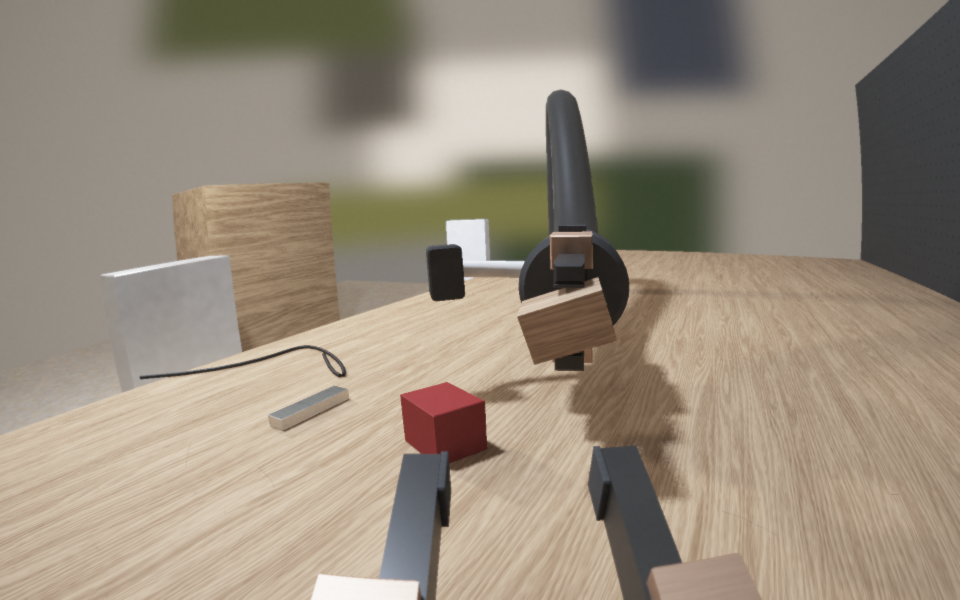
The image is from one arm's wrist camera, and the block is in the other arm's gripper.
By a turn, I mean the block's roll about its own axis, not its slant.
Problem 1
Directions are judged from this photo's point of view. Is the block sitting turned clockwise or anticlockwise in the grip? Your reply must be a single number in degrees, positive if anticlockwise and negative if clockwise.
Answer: 17
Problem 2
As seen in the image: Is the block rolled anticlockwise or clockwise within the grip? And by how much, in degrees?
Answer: 17° anticlockwise
